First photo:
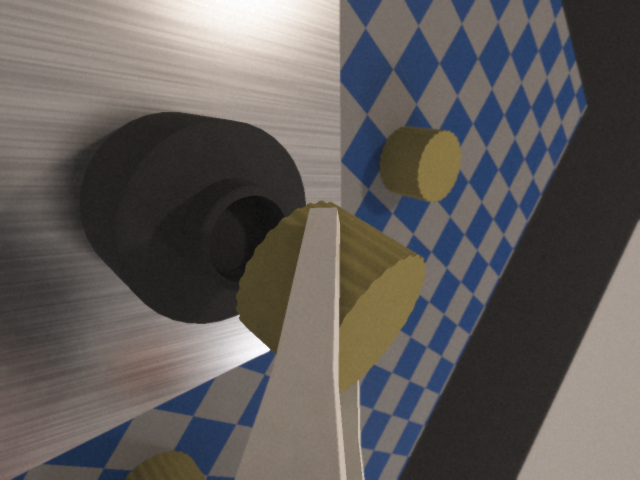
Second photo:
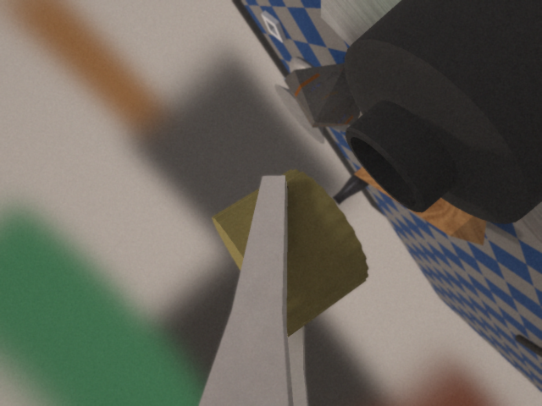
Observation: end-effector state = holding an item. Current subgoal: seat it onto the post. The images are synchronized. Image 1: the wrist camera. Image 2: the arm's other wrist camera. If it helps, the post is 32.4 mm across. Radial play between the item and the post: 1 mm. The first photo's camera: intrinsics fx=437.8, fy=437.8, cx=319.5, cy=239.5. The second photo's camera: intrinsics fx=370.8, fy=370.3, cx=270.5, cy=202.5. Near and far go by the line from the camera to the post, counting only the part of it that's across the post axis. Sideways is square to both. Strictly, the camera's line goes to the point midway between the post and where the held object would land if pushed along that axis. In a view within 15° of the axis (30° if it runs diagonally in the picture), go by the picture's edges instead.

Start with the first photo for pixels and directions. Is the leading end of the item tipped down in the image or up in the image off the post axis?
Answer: Up
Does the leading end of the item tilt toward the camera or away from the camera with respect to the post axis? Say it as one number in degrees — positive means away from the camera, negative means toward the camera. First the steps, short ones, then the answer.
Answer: If it were straight, the item would be seen about 43° from end-on
It's seen about 60° from end-on
Its rear end leans 60 - 43 = 17° away from the camera, so its leading end points toward the camera
So: -17
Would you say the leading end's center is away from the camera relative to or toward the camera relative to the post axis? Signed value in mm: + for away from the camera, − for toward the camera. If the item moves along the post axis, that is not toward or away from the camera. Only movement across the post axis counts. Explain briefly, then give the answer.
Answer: The first photo: leading end at (296, 268), post at (250, 240)
The second photo: leading end at (323, 226), post at (381, 172)
Let g be the gap along the axis, d the offset away from the first photo's camera, and s the offset downward in the first photo
s ≈ 1.1 mm
In the first photo it looks 13.4 mm out along the axis: 0.6 g + 0.8 d - 0.01 s = 13.4
In the second photo it looks 22.3 mm out along the axis: 0.97 g - 0.14 d - 0.17 s = 22.3
Solving: g = 23.1 mm, d = -0.6 mm
So: -0.6
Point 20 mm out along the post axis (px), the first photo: (291, 260)
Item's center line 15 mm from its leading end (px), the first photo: (339, 300)
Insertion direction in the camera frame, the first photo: [-0.65, -0.27, 0.71]
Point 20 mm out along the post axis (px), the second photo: (329, 217)
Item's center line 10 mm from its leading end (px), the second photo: (295, 244)
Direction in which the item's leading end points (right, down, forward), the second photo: [0.83, -0.51, 0.22]
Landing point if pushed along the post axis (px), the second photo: (384, 174)
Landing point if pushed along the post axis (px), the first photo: (248, 243)
